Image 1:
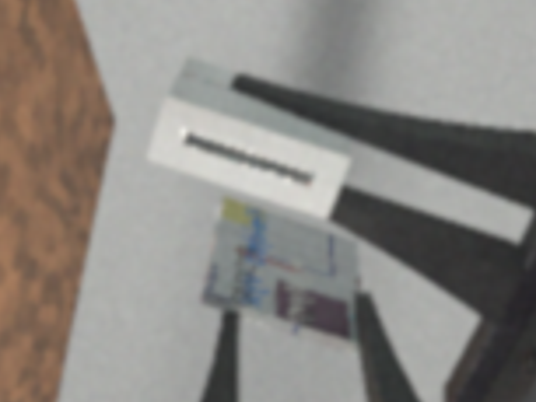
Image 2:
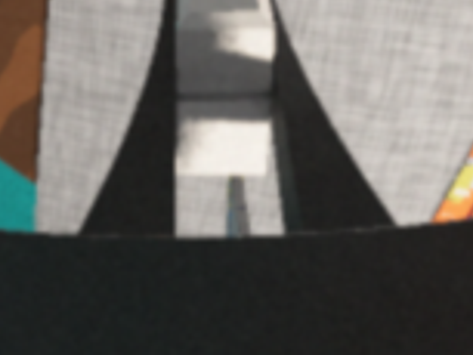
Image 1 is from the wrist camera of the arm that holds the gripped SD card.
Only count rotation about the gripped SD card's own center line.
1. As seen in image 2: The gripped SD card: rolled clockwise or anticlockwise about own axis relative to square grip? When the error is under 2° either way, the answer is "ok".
anticlockwise

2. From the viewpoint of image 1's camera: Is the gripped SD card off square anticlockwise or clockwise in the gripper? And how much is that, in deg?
22° clockwise

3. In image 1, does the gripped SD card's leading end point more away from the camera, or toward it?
away

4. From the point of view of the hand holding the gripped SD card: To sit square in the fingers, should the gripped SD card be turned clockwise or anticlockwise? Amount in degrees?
22° anticlockwise
